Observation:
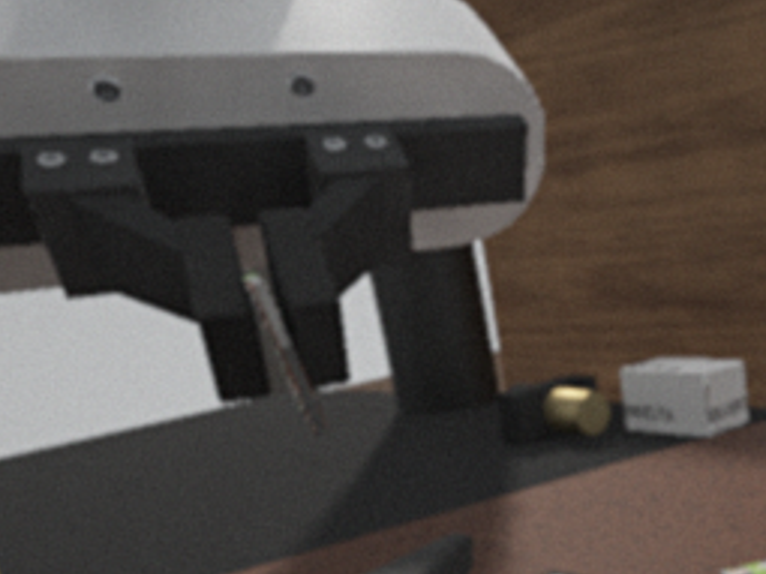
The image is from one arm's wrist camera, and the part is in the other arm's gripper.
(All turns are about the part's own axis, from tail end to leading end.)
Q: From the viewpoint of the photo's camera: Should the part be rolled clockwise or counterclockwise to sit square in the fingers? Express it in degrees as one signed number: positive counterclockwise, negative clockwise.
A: -11

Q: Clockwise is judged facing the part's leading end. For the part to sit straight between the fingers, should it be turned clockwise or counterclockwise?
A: Clockwise
